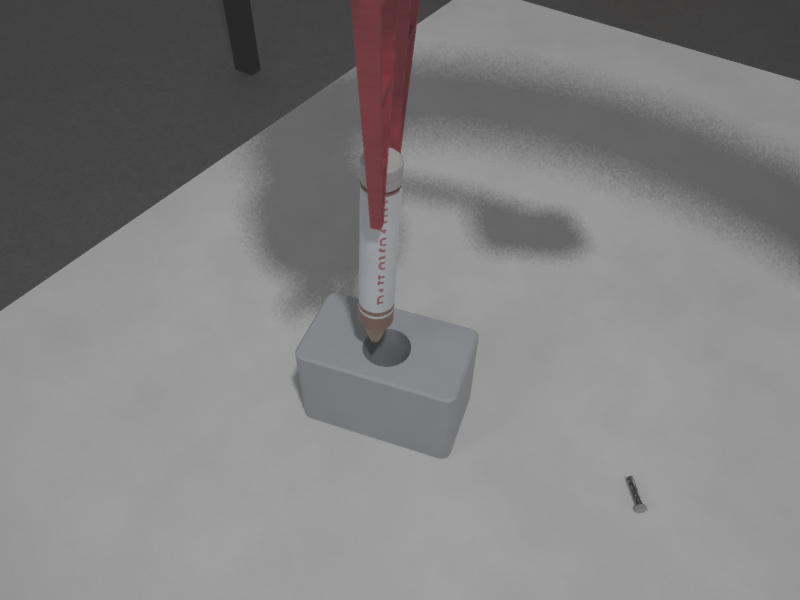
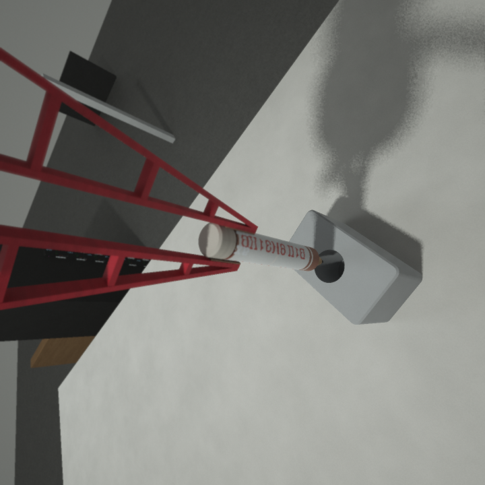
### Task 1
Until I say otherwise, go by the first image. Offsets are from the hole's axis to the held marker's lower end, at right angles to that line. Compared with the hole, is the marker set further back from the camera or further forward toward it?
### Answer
Further back

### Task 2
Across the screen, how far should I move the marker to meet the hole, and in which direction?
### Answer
5.5 mm to the right

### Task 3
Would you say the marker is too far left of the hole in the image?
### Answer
Yes

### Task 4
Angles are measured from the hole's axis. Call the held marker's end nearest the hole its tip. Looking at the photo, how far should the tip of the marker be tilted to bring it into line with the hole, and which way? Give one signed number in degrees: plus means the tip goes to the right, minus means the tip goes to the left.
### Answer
3°

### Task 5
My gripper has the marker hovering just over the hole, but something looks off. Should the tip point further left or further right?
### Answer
Further right.
